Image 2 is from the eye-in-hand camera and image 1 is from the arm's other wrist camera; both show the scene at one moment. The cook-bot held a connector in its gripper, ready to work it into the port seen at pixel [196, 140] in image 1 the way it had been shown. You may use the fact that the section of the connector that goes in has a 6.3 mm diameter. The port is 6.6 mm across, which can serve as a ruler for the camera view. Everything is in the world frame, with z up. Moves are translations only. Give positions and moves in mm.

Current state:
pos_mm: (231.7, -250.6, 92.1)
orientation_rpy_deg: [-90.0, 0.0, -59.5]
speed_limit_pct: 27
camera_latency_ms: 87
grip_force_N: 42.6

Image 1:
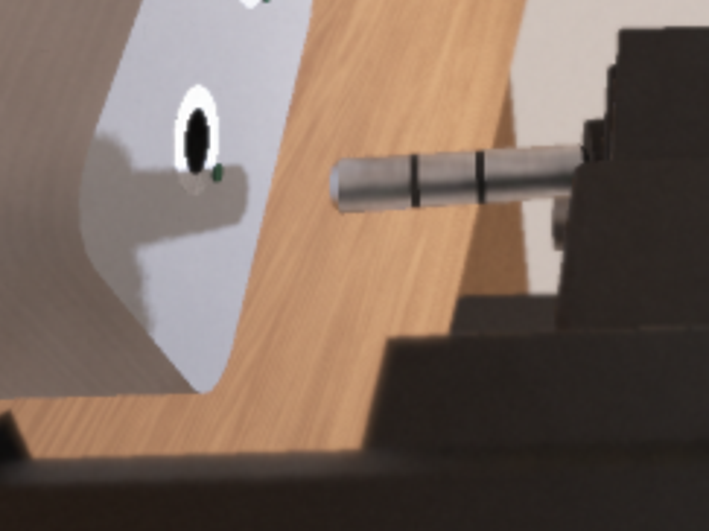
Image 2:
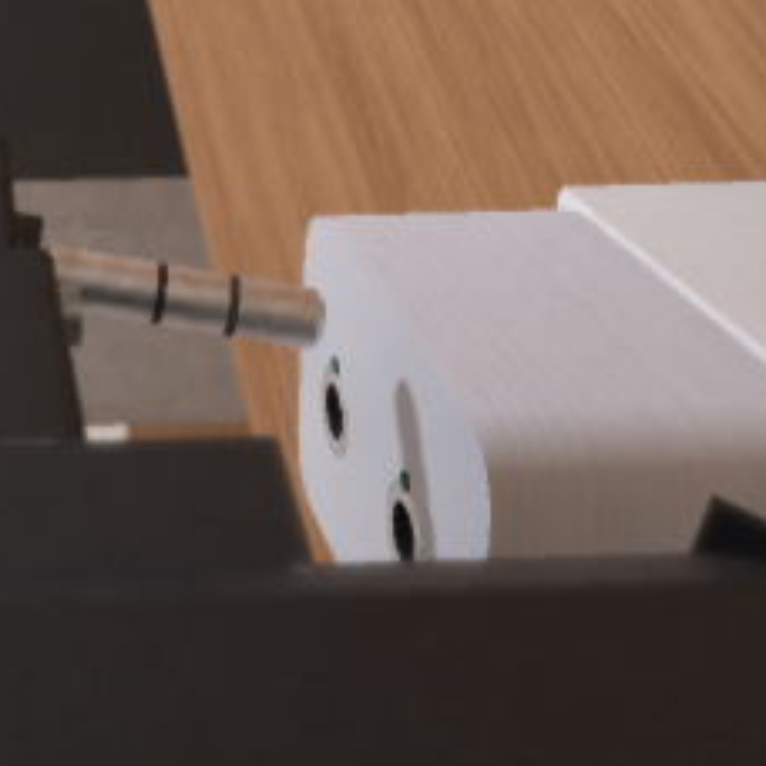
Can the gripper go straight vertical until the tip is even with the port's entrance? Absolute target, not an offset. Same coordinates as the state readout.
(231.7, -250.6, 84.6)

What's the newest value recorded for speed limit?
27%
